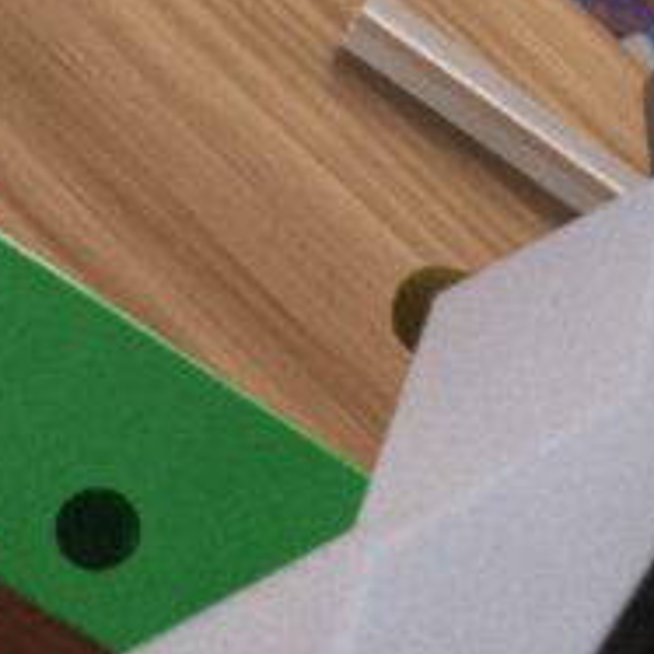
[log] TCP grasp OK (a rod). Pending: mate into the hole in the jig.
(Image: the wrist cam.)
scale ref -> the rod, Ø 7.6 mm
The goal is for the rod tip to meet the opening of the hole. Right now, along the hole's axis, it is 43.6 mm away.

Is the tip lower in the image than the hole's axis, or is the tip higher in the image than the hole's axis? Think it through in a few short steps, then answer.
Tip at (430, 310), hole at (97, 529)
Gap along the axis ≈ 43.6 mm
Pushed straight in, it lands at (341, 368)
Its miss has a component of 164.8 px toward the top of the picture
Scale that way ≈ 9.89 px/mm
Offset = 164.8 / 9.89 = 16.7 mm
So: Higher
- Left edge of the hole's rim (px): (54, 529)
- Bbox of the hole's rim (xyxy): [54, 487, 140, 571]
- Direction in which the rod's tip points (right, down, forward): [-0.45, -0.17, 0.88]
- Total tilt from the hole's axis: 19 degrees
